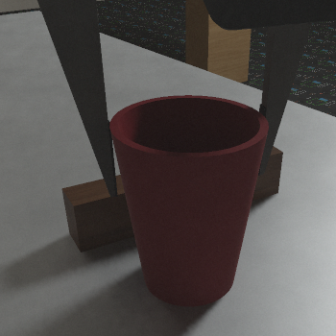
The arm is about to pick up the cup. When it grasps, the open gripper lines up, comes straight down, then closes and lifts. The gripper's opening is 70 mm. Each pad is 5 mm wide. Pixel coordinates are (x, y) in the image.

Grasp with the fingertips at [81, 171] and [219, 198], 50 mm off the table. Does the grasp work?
Yes.
